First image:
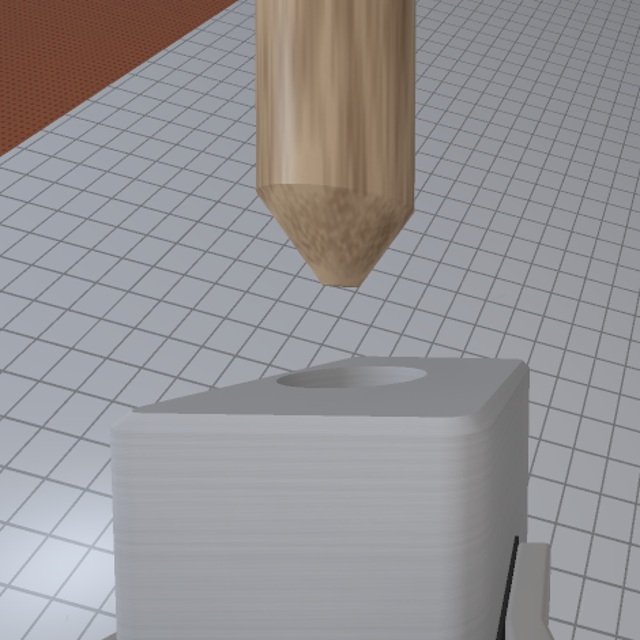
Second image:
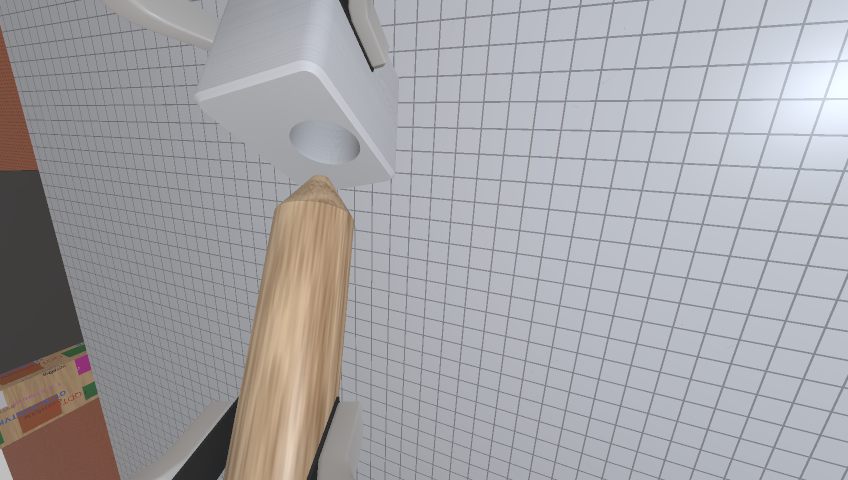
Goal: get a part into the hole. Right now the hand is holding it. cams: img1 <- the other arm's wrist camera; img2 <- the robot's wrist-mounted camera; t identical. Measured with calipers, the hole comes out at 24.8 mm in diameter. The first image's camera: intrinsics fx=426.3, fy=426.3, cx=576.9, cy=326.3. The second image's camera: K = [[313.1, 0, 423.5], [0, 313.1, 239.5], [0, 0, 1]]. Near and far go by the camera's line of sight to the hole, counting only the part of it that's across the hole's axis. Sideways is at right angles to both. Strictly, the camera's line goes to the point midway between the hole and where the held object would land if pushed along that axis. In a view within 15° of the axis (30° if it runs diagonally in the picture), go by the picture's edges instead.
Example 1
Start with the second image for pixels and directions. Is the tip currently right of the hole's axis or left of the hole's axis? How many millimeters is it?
right, 0.1 mm
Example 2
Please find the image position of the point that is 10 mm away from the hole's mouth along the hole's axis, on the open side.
(322, 167)
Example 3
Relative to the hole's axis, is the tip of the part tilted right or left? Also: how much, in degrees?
0 degrees
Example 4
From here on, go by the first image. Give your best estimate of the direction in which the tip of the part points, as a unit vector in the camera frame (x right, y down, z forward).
[-0.02, 1.00, 0.04]
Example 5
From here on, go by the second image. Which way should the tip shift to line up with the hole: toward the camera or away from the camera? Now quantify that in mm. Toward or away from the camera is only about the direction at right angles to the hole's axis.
away, 2.7 mm
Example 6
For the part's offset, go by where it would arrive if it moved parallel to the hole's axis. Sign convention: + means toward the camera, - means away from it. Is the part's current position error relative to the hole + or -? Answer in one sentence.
The error is +.
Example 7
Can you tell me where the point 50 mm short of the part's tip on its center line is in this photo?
(300, 332)
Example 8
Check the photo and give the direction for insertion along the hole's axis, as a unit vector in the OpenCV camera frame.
[0.00, -0.93, 0.37]
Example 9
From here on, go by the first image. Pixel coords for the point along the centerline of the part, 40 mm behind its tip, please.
(341, 59)
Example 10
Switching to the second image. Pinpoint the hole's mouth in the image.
(325, 144)
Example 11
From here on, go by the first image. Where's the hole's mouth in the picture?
(357, 375)
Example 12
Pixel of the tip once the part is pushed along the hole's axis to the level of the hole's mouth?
(342, 377)
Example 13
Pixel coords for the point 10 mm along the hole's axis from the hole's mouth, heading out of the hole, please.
(356, 322)
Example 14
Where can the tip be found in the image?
(341, 286)
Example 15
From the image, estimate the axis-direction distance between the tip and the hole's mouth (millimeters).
16.5 mm
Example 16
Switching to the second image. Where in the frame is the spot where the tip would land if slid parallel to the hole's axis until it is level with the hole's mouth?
(326, 139)
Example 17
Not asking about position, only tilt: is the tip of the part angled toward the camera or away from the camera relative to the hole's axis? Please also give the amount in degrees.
toward, 1 degree
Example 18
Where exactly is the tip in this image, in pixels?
(321, 179)
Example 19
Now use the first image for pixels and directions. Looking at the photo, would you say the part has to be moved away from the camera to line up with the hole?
Yes
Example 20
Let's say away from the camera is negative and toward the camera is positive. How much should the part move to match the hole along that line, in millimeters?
-1.1 mm
